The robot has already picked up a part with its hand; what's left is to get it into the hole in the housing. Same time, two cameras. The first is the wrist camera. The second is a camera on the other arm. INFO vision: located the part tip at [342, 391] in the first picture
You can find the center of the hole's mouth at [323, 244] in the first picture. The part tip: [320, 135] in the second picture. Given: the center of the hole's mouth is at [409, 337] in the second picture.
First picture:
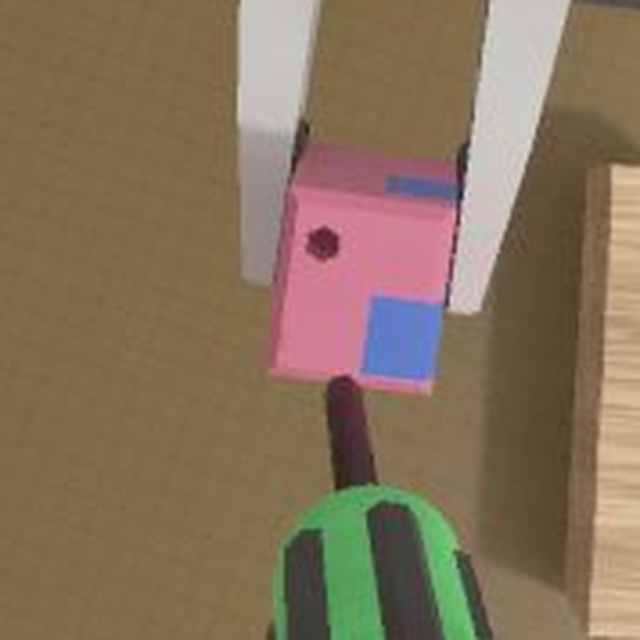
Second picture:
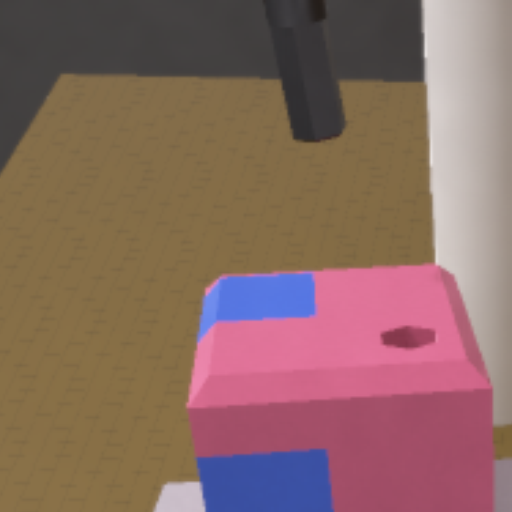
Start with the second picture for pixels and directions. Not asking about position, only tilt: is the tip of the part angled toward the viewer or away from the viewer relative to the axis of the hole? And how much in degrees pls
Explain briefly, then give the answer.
Tip at [320, 135]
10 mm back along its center line: [298, 20]
If it were straight, that would be at [310, 19]
The difference has a component of 0.3 px toward the viewer
At about 1.79 px/mm, that's 0.3 / 1.79 = 0.2 mm
Its rear end leans asin(0.2 / 10) = 1° that way, so its tip points away from the viewer
So: Away, 1 deg
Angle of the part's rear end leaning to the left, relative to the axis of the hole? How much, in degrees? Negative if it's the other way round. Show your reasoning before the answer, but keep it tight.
Tip at [320, 135]
10 mm back along its center line: [298, 20]
If it were straight, that would be at [310, 19]
The difference has a component of 12.0 px to the left
At about 11.04 px/mm, that's 12.0 / 11.04 = 1.1 mm
Its rear end leans asin(1.1 / 10) = 6° that way, so its tip points to the right
So: 6
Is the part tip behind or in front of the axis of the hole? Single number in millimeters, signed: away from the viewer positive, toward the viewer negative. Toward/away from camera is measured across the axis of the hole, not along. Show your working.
The second picture: tip at [320, 135], hole at [409, 337]
The first picture: tip at [342, 391], hole at [323, 244]
Let g be the gap along the axis, d the offset away from the second picture's camera, and s the offset to the right in the second picture
s ≈ -6.9 mm
In the second picture it looks 19.1 mm out along the axis: 0.93 g + 0.36 d + 0.01 s = 19.1
In the first picture it looks 19.5 mm out along the axis: 0.26 g + 0.96 d + 0.11 s = 19.5
Solving: g = 13.9 mm, d = 17.3 mm
So: 17.3
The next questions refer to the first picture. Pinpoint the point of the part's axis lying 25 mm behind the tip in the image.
[351, 454]
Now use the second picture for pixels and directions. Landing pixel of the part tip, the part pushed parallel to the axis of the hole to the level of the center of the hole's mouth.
[333, 277]
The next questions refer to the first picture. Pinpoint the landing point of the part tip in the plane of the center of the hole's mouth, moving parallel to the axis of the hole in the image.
[348, 361]
